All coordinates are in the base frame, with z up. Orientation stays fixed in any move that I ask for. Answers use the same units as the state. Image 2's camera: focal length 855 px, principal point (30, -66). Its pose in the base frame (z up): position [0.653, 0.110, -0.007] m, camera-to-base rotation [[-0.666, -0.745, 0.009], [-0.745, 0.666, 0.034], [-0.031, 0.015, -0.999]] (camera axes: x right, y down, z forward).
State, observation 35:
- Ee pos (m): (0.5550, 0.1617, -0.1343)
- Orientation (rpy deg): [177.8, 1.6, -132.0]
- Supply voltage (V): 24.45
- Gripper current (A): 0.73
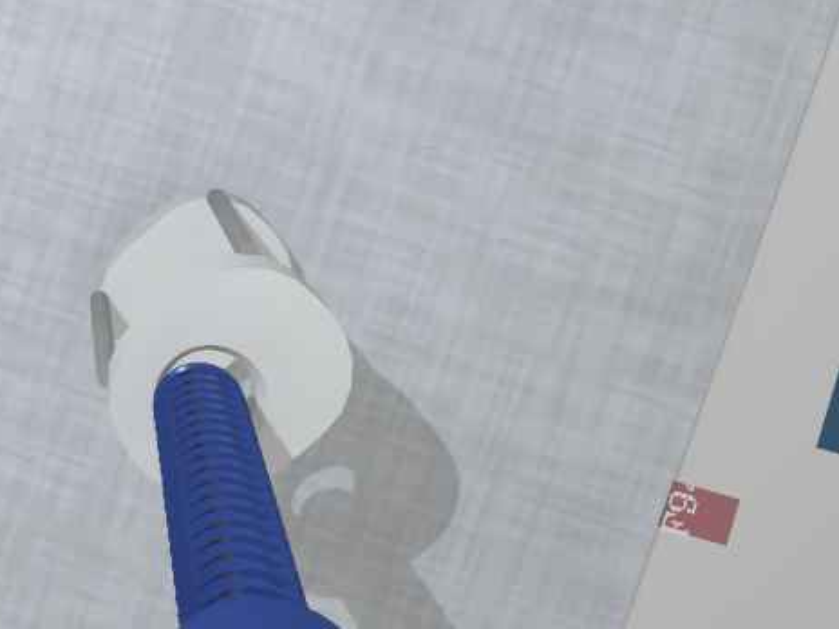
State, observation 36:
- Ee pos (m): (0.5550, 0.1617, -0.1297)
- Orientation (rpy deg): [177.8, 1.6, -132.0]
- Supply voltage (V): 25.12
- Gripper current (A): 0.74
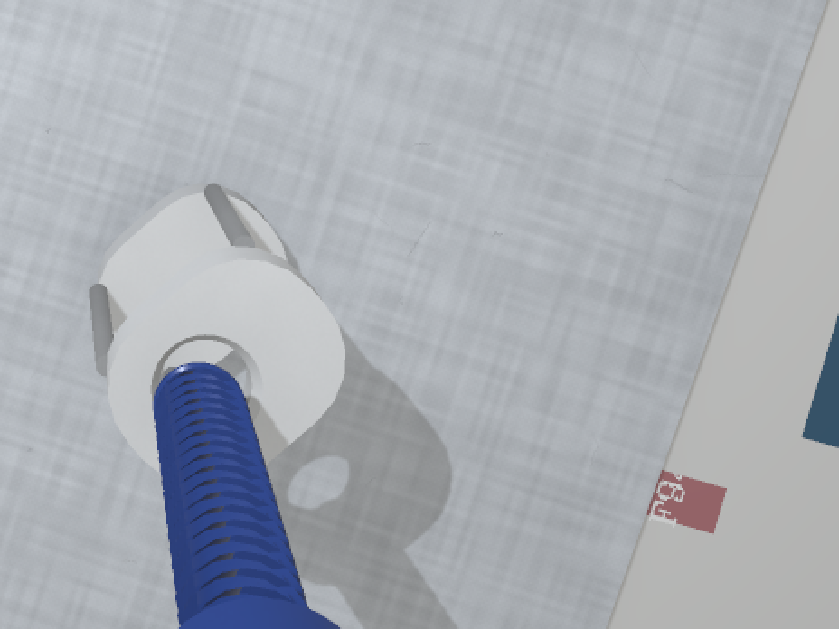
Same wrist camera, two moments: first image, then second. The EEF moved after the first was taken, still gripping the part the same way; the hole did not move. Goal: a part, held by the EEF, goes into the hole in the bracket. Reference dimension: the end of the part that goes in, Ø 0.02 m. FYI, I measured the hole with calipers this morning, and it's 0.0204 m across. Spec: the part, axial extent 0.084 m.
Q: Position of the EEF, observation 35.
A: (0.5550, 0.1617, -0.1343)

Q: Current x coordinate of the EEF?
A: 0.5550 m

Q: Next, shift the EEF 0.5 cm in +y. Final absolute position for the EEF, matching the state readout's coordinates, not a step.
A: (0.5550, 0.1667, -0.1297)
